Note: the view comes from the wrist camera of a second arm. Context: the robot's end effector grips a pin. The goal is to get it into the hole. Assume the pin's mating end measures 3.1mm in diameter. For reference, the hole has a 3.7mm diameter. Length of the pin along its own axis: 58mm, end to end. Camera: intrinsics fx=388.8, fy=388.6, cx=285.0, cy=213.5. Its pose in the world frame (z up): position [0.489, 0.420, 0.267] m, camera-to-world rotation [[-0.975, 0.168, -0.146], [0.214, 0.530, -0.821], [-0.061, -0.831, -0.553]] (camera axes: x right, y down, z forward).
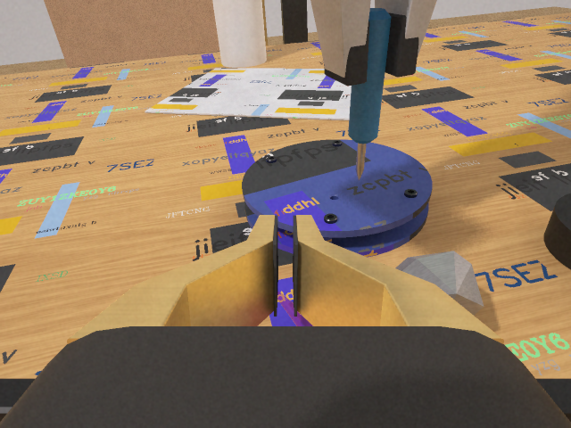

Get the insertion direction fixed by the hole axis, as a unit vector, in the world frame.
[0.00, 0.00, -1.00]
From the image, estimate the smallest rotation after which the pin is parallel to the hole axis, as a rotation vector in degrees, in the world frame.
[2, 1, 0]
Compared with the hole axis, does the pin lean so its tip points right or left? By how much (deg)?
2 deg left
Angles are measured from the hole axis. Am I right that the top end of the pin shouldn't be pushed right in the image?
Yes
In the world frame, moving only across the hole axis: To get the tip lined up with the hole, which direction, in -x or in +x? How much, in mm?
2.9 mm +x
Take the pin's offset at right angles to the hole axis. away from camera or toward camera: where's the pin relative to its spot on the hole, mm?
toward camera, 17.8 mm
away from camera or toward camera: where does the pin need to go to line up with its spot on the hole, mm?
away from camera, 17.8 mm
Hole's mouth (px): (334, 197)
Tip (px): (358, 180)
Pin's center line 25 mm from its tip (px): (364, 117)
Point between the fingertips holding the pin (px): (368, 74)
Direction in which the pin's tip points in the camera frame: [0.03, 0.82, 0.58]
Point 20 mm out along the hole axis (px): (334, 156)
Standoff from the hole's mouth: 18.5 mm
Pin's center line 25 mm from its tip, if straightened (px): (361, 116)
